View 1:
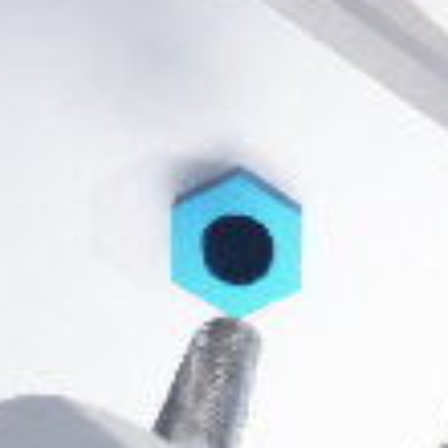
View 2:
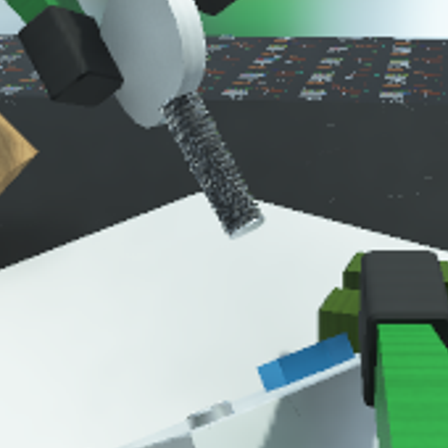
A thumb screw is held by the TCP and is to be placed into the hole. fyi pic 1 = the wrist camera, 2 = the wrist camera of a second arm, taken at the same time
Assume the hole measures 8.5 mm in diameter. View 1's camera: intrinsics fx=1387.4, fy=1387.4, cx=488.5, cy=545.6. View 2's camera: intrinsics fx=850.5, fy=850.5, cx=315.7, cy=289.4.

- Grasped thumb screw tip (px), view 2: [247, 229]
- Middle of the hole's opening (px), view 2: [301, 349]
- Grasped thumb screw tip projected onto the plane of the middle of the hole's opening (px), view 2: [295, 352]
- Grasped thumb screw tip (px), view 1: [229, 348]
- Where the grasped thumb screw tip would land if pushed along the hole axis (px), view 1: [239, 273]
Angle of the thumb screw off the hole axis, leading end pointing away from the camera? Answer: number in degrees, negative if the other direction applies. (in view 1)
-4
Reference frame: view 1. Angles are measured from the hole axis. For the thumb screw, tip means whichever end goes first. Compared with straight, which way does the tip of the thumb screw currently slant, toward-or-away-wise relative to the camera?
Toward the camera
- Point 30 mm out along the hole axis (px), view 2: [242, 198]
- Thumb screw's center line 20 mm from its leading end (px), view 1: [195, 439]
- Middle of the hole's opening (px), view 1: [237, 250]
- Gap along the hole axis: 24 mm
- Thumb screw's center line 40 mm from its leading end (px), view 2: [146, 40]
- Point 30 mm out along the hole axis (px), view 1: [224, 346]
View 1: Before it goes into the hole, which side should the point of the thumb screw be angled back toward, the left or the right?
It should be angled back toward the left.
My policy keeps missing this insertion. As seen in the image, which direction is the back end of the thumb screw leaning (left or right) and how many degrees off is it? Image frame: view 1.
Left, 6 degrees
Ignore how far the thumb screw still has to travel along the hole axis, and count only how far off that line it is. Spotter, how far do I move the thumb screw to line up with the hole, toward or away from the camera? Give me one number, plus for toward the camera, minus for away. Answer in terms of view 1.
+3 mm
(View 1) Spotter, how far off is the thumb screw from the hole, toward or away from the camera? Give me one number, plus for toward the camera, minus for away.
-3 mm
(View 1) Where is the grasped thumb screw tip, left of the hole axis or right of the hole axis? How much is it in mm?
Right, 1 mm
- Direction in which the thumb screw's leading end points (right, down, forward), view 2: [0.47, 0.88, -0.07]
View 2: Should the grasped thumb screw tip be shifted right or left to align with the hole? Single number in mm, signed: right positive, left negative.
1
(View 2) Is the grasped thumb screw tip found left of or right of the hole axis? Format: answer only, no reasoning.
Left
